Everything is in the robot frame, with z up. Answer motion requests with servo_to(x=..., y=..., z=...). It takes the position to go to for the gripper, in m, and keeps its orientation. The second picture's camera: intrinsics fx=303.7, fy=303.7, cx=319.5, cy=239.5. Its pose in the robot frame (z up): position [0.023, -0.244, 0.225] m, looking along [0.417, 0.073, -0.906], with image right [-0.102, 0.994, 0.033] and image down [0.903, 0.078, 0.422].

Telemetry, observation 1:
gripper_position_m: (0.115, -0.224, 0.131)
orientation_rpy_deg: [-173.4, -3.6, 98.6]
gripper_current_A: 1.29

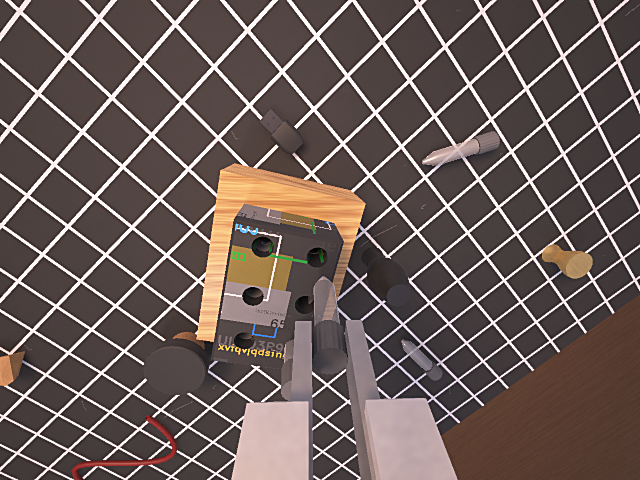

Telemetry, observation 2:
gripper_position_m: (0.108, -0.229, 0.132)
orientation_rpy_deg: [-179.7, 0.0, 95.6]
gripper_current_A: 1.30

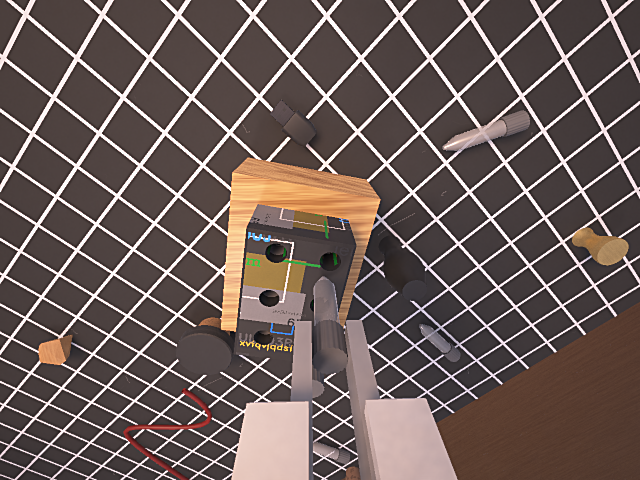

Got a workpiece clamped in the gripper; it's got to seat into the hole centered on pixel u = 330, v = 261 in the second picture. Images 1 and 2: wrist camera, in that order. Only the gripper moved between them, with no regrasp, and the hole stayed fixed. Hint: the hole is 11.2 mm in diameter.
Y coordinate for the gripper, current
-0.229 m
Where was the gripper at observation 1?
(0.115, -0.224, 0.131)
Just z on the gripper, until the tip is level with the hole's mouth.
servo_to(x=0.108, y=-0.229, z=0.131)
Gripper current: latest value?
1.30 A
